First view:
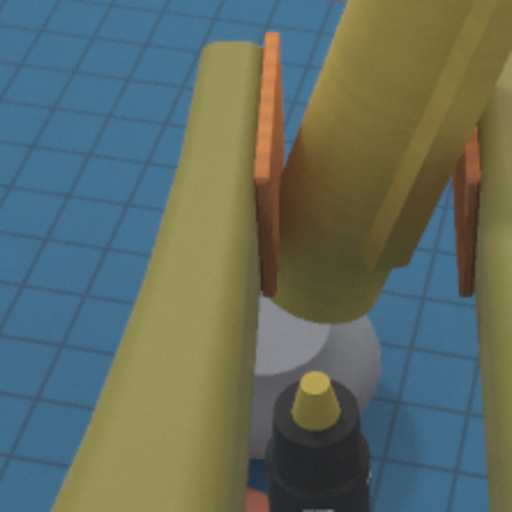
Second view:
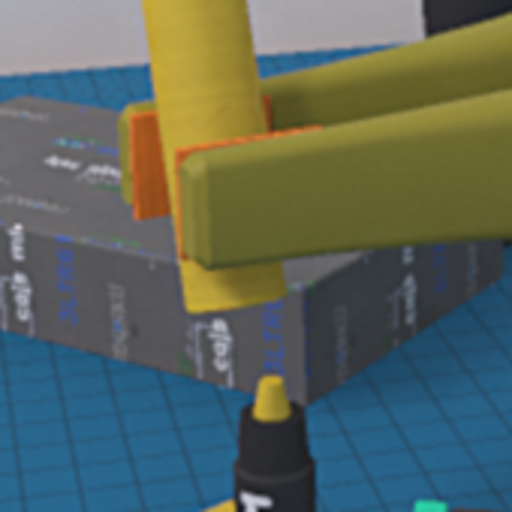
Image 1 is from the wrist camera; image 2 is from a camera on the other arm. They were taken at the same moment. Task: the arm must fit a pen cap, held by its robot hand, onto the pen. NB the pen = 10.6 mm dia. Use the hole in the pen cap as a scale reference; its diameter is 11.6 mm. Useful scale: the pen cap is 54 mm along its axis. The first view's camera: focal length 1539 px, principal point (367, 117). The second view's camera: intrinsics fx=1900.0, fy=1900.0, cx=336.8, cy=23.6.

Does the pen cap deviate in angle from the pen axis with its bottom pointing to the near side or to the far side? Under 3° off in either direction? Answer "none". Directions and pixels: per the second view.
near side
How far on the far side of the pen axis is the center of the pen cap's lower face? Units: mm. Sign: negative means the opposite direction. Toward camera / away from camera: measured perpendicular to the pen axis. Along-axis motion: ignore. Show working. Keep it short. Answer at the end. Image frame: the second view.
The second view: bottom at (237, 304), pen at (271, 380)
The first view: bottom at (315, 273), pen at (315, 382)
Let g be the gap along the axis, d the offset away from the second view's camera, and s the offset to the right in the second view
s ≈ -4.4 mm
In the second view it looks 10.8 mm out along the axis: 0.91 g + 0.4 d = 10.8
In the first view it looks 0.5 mm across the axis (right is positive): 0.91 d - 0.41 s = 0.5
Solving: g = 12.5 mm, d = -1.4 mm
Final answer: -1.4
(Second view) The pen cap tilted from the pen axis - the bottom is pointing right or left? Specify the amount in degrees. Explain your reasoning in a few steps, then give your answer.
Bottom at (237, 304)
30 mm back along its center line: (205, 92)
If it were straight, that would be at (229, 98)
The difference has a component of 24.1 px left
At about 7.21 px/mm, that's 24.1 / 7.21 = 3.3 mm
Its back end leans asin(3.3 / 30) = 6° that way, so its bottom points right
Final answer: right, 6°
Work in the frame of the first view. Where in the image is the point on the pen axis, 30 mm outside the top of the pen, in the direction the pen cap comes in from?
(308, 183)
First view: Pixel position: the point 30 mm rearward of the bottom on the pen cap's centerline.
(405, 64)
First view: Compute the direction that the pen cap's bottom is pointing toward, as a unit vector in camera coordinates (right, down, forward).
[-0.30, 0.72, 0.63]
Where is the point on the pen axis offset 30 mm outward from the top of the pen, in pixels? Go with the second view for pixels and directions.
(264, 180)
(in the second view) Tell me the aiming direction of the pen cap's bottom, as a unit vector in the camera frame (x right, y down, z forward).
[0.15, 0.99, -0.05]
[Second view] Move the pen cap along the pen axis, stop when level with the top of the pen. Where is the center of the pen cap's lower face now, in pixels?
(240, 386)
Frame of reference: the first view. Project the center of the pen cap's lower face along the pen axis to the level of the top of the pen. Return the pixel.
(317, 350)
